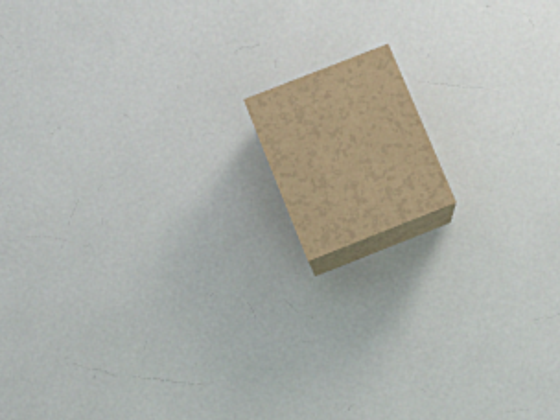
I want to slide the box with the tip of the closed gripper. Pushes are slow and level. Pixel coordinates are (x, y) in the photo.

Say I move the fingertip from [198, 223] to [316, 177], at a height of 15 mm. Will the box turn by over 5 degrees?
No.

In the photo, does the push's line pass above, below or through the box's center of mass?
Through it

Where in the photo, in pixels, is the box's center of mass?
[350, 163]
